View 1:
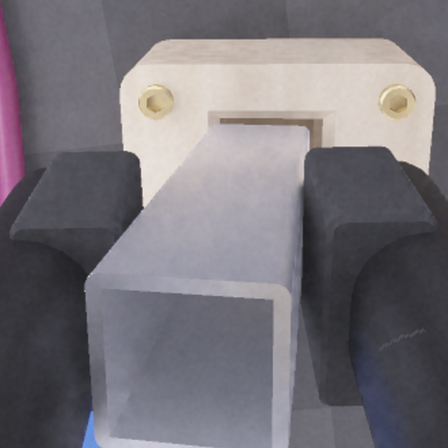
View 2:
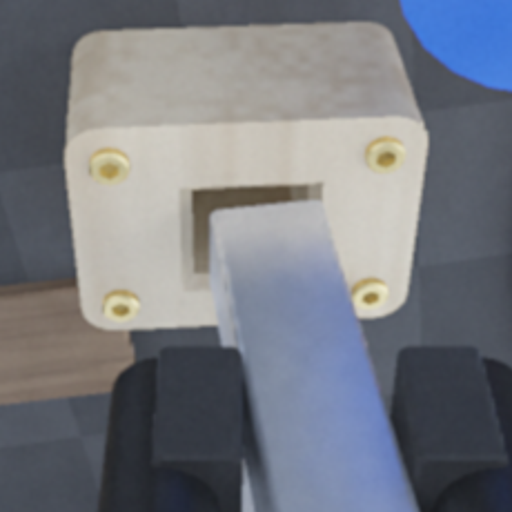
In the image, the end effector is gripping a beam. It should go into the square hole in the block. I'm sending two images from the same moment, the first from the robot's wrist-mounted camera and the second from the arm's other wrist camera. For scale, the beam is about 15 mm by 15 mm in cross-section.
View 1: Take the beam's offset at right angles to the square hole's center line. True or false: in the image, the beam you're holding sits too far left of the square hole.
True

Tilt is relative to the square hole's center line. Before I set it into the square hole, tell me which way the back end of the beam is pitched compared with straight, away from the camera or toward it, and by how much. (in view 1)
Toward the camera by 4°

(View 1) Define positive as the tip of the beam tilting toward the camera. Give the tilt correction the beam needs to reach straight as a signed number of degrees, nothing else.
4

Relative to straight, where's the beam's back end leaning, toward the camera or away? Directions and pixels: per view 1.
It's leaning toward the camera.

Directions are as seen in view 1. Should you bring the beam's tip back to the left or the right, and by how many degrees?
The left, 5°

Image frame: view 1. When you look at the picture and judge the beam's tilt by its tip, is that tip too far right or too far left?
The tip is too far right.

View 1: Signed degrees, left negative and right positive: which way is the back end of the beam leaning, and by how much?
-5°
